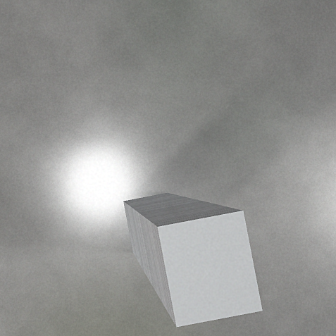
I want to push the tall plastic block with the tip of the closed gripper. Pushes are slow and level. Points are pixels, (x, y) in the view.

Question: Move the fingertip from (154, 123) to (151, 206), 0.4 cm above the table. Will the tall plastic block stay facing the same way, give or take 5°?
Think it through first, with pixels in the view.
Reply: In the view, it goes mostly down.
The center of mass is at (170, 238). Projected to the push's height, it's at (151, 223).
The push's line passes through the center of mass.
Pushing down, through the center of mass, slides it with almost no turn.
Answer: Yes.
